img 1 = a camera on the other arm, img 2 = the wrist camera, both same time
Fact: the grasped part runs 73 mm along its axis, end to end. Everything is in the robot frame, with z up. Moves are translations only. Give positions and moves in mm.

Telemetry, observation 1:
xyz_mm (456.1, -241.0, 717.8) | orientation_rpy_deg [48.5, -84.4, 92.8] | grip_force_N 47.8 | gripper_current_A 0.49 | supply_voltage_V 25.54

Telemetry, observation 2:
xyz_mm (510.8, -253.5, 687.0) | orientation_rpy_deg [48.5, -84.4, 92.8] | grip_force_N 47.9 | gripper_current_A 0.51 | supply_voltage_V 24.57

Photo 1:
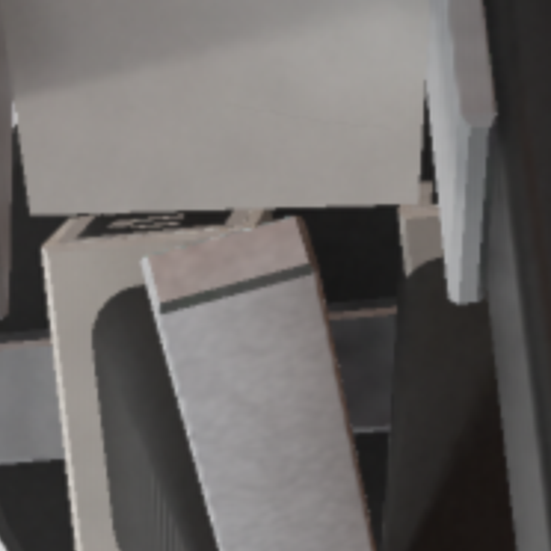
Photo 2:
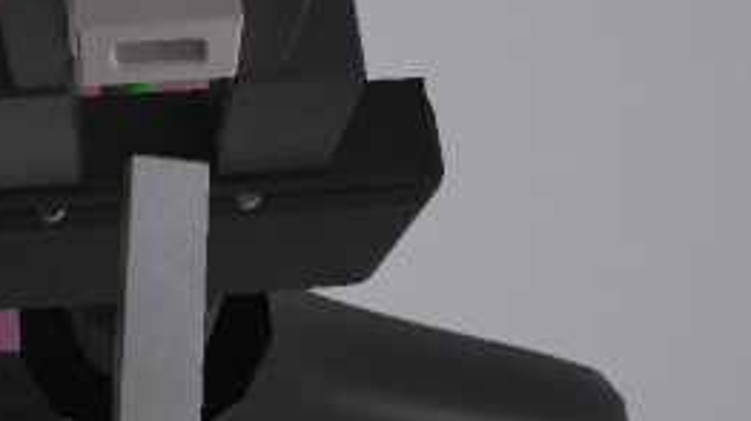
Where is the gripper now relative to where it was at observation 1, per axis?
(54.7, -12.5, -30.8)
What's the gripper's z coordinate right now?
687.0 mm
